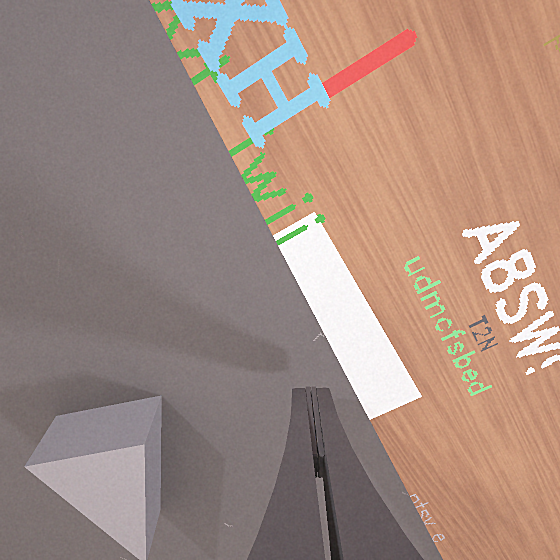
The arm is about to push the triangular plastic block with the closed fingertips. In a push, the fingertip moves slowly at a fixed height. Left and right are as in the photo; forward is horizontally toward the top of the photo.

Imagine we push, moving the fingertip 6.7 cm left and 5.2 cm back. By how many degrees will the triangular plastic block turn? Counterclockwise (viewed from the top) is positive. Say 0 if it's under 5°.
-34

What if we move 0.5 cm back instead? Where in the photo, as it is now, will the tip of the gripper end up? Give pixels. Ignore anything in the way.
(310, 408)
